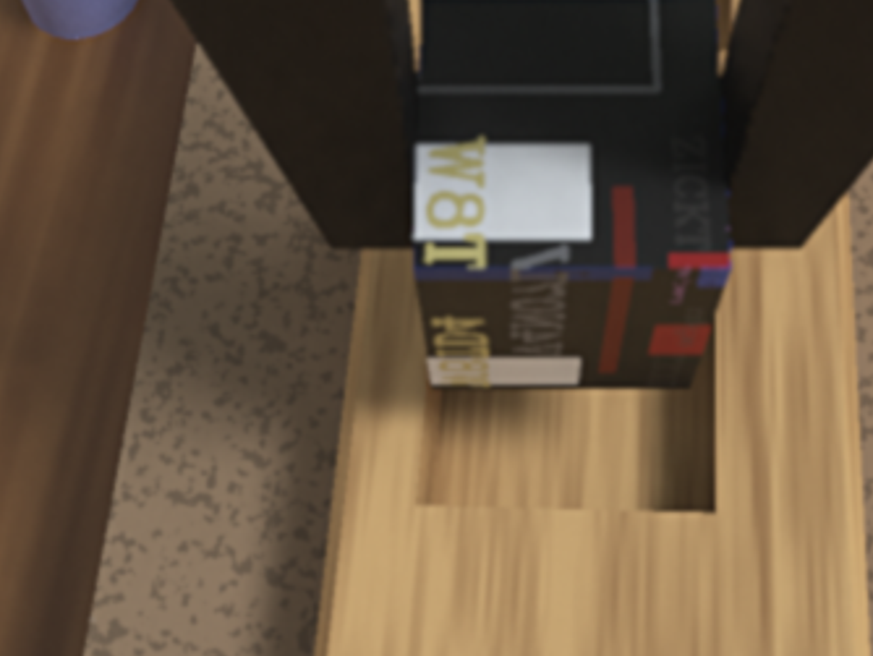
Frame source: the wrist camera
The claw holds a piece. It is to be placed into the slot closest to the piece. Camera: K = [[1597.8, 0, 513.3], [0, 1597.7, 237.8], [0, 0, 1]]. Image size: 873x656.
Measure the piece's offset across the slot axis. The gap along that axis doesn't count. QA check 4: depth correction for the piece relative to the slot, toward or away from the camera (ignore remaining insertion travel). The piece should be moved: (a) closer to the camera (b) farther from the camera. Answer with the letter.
a
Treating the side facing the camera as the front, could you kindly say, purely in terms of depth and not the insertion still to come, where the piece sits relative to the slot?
Behind it
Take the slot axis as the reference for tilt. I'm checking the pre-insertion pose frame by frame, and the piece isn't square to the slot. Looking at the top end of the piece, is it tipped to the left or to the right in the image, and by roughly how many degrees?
To the right, about 4.5°
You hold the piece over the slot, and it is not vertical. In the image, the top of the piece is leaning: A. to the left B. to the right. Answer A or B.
B
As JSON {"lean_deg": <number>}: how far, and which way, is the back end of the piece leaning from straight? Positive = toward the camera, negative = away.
{"lean_deg": 6.5}
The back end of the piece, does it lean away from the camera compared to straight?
No
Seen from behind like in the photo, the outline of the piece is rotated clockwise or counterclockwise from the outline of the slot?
counterclockwise
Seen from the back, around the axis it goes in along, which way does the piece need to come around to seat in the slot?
Clockwise
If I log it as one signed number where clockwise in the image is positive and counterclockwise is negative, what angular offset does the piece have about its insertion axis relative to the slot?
-3.1°
